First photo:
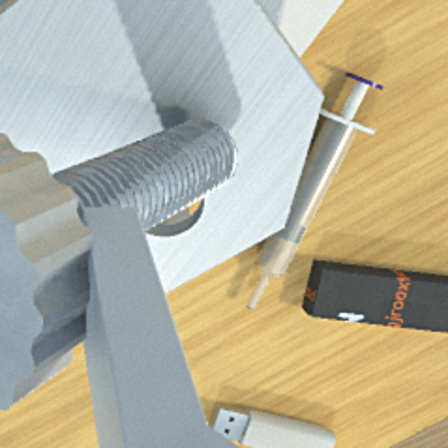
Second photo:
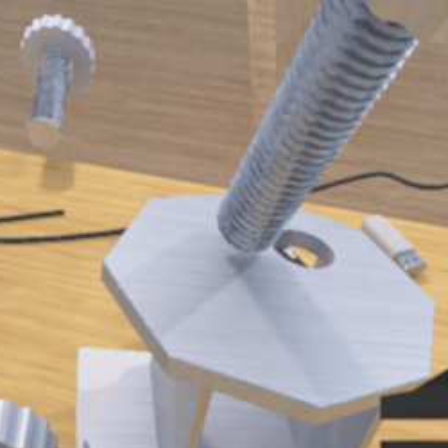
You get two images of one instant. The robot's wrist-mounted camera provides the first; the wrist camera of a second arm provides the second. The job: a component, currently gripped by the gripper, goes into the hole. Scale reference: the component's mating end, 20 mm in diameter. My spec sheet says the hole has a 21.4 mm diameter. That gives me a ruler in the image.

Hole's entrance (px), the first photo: (164, 204)
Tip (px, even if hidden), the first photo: (202, 155)
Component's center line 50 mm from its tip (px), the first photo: (116, 196)
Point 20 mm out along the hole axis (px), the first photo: (166, 242)
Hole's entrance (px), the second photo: (303, 248)
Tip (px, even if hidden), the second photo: (246, 224)
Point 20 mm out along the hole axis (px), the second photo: (322, 192)
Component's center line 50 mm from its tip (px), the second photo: (307, 124)
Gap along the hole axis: 6.6 mm
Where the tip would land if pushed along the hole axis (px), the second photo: (241, 243)
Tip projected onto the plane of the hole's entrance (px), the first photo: (201, 143)

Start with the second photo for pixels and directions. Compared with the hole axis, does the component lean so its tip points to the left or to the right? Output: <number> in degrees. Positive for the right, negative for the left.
-10

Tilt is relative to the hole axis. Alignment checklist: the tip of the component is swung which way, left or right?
left

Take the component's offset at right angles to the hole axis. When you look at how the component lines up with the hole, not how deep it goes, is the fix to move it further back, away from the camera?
Yes

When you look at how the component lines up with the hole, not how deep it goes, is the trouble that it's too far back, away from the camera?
No

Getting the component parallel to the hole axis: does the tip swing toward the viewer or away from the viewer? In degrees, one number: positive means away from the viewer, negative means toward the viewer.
-28

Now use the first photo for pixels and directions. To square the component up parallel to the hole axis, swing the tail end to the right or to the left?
Right

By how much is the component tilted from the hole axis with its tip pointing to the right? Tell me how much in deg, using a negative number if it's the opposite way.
24
